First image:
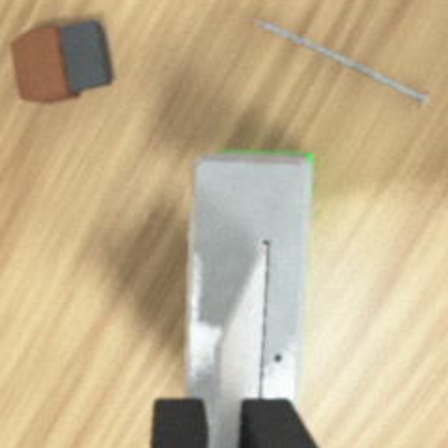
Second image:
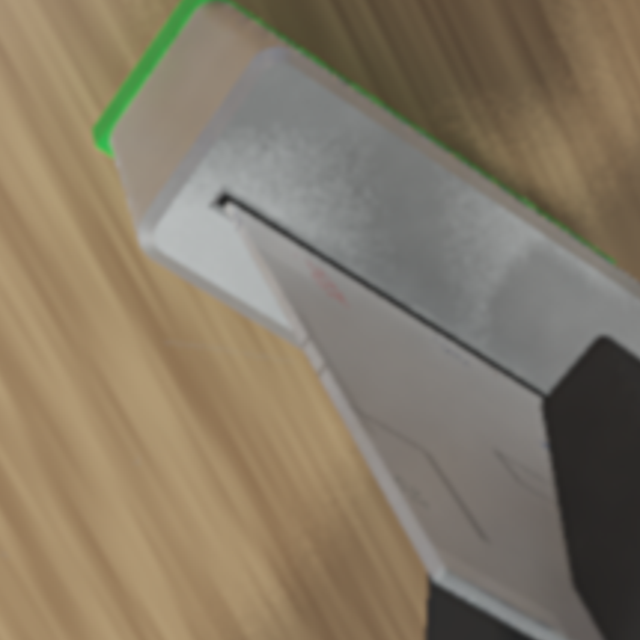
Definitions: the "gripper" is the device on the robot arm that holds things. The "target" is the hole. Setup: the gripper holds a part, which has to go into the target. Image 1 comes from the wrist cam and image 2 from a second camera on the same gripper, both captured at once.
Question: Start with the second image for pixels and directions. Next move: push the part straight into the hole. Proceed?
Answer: Yes. It's lined up and straight, so push it straight in.
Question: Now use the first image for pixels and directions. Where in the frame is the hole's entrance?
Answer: (259, 357)
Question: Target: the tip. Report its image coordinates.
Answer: (258, 360)
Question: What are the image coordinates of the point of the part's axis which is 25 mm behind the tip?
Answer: (249, 395)
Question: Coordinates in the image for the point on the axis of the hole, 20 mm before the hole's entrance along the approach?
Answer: (252, 383)
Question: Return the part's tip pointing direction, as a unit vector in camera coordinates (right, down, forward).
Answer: [0.22, -0.12, 0.97]
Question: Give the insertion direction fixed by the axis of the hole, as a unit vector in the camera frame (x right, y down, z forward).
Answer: [0.22, -0.12, 0.97]
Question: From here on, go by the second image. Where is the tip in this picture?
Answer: (422, 328)
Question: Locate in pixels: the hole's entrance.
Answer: (417, 322)
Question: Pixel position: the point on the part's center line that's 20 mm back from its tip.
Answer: (474, 388)
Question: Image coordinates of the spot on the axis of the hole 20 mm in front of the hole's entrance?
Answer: (466, 380)
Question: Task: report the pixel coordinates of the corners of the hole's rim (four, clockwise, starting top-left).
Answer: (230, 195), (595, 425), (587, 437), (221, 208)
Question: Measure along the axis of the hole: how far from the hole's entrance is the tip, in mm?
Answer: 2.6 mm
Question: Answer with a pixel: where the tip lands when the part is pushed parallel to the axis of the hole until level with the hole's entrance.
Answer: (417, 321)
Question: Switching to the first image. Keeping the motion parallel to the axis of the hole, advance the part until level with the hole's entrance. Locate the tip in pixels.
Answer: (259, 357)
